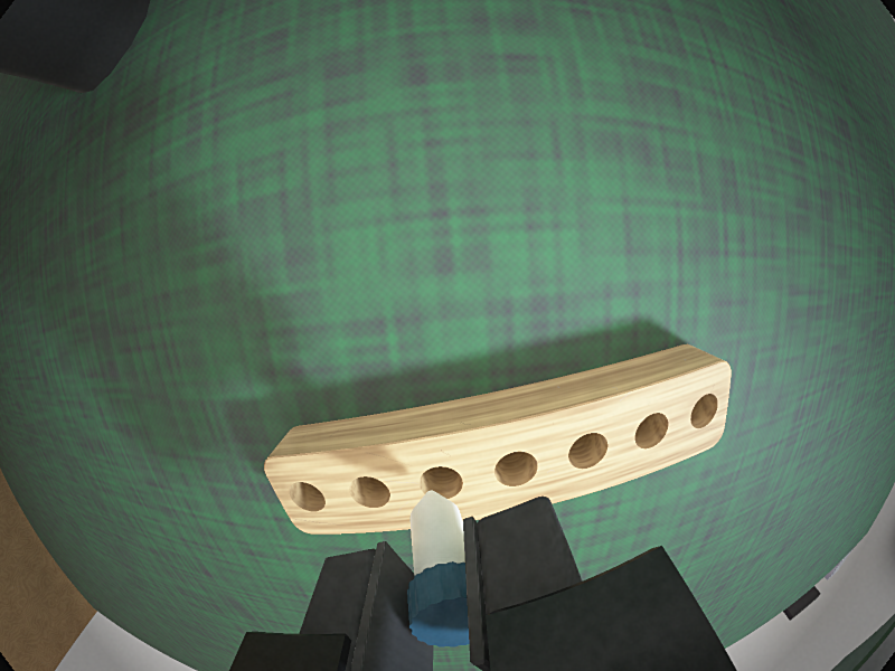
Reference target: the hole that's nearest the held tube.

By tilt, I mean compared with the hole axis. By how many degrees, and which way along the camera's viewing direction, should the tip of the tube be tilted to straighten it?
9° toward the camera

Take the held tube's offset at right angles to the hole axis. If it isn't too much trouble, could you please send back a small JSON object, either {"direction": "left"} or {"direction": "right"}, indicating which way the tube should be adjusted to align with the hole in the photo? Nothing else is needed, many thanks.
{"direction": "right"}

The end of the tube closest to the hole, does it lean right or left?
It leans left.

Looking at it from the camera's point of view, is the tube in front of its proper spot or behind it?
front

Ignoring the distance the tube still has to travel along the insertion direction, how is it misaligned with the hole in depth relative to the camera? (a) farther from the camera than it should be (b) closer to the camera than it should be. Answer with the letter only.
b
